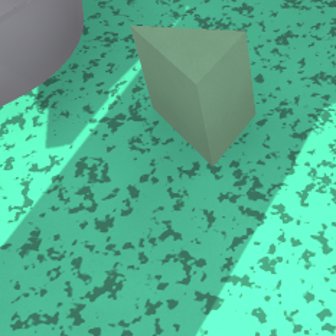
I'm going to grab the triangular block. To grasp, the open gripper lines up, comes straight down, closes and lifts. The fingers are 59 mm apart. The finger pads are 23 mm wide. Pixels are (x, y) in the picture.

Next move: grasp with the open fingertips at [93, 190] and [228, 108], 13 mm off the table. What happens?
A finger hits the triangular block on the way in.
